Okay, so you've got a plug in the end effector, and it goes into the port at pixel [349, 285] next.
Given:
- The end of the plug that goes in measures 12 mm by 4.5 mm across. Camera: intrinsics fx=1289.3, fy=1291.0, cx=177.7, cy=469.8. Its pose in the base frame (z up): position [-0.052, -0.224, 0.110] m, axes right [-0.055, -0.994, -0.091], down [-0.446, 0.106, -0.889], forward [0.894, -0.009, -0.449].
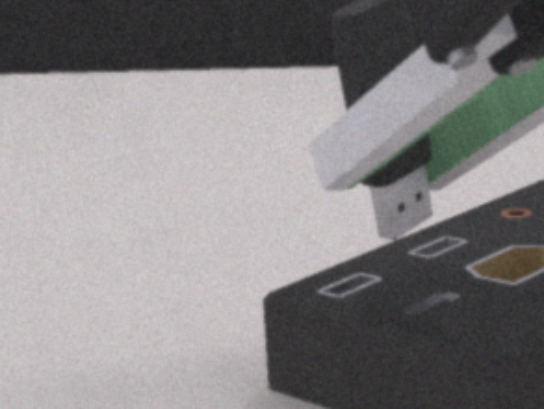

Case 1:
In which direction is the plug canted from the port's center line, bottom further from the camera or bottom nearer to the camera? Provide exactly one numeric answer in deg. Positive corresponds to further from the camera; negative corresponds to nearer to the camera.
6
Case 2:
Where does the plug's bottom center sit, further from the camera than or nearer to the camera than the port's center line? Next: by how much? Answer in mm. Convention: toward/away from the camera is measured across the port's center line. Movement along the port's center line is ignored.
1.7 mm further
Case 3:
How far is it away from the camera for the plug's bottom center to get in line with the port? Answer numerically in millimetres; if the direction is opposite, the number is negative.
-1.7
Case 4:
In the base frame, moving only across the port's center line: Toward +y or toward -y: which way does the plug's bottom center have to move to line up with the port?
+y
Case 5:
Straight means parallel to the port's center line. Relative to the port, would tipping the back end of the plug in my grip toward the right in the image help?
Yes
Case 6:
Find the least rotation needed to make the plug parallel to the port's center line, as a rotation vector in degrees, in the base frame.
[10, 5, 0]
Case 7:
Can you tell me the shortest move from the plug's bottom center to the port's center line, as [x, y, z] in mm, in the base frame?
[0.5, 11.8, 0.0]
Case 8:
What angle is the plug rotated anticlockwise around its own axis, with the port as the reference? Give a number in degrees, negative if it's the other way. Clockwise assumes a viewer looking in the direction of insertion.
-4
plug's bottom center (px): [406, 226]
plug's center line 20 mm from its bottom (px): [389, 132]
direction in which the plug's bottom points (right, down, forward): [0.25, 0.82, 0.51]
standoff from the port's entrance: 11.3 mm
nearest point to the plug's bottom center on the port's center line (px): [348, 232]
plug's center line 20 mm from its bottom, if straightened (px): [405, 127]
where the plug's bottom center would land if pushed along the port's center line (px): [406, 279]
